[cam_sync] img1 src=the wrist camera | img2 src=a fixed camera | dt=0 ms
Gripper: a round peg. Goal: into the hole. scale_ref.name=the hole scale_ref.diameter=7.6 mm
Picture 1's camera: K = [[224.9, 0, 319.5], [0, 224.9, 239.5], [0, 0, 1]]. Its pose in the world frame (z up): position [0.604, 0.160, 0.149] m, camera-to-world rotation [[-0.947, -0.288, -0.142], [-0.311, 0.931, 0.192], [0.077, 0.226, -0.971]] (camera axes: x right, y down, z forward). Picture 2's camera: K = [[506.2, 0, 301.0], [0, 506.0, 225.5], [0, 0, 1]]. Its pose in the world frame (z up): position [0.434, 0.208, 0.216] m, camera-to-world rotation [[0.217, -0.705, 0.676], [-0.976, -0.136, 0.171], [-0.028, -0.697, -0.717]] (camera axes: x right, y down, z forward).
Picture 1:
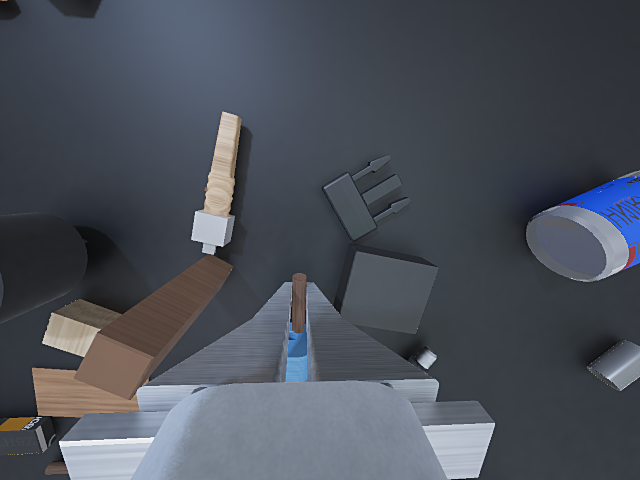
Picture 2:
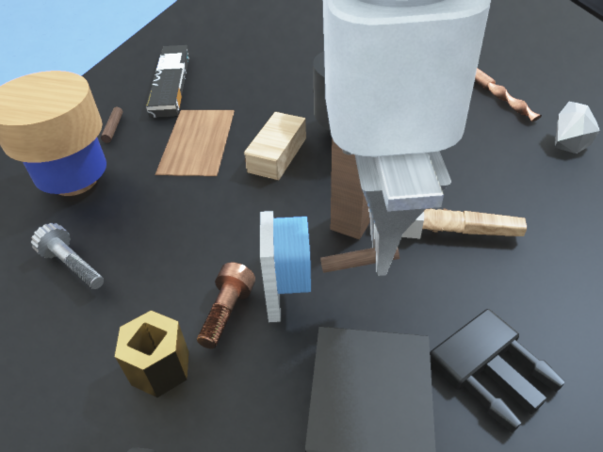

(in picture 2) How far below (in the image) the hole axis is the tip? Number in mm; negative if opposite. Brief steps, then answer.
Tip at (322, 265), hole at (309, 262)
Gap along the axis ≈ 5.9 mm
Pushed straight in, it lands at (309, 266)
Its miss has a component of 3.1 px down in the image
Scale that way ≈ 2.13 px/mm
Offset = 3.1 / 2.13 = 1.5 mm
Answer: 1.5
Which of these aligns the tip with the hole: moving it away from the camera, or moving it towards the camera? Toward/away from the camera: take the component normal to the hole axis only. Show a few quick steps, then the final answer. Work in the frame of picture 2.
Picture 2: tip at (322, 265), hole at (309, 262)
Picture 1: tip at (298, 328), hole at (292, 335)
Let g be the gap along the axis, d the offset away from picture 2's camera, and s the offset downward in picture 2
s ≈ 1.4 mm
In picture 2 it looks 6.0 mm out along the axis: 1.0 g - 0.03 d = 6.0
In picture 1 it looks 3.4 mm across the axis (right is positive): -0.62 d + 0.79 s = 3.4
Solving: g = 5.9 mm, d = -3.7 mm
Answer: away
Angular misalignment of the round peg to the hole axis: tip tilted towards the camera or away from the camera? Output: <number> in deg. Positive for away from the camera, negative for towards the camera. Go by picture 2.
8
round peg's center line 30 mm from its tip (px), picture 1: (299, 285)
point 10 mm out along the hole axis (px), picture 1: (292, 320)
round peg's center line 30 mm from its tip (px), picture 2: (386, 253)
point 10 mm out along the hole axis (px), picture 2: (330, 261)
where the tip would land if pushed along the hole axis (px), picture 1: (297, 337)
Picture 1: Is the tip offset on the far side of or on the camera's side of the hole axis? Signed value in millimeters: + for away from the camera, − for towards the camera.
-2.0
